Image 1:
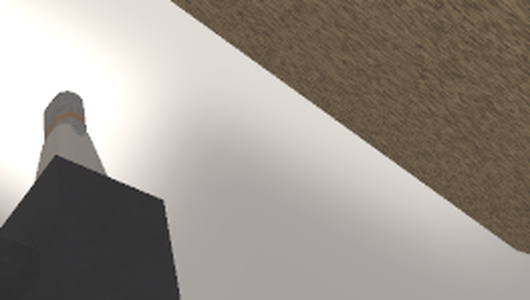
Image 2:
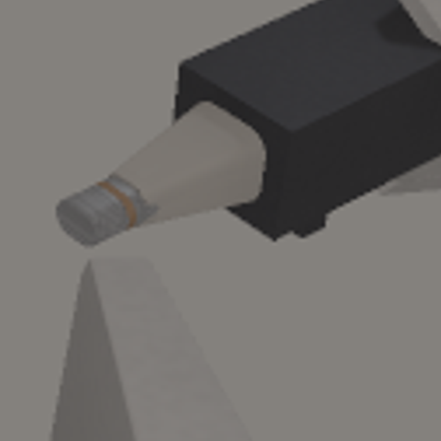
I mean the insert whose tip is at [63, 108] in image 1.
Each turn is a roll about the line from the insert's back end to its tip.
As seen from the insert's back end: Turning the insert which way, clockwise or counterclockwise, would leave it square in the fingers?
Counterclockwise
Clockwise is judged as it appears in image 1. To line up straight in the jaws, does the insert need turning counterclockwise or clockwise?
Counterclockwise
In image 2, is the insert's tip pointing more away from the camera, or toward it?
Toward
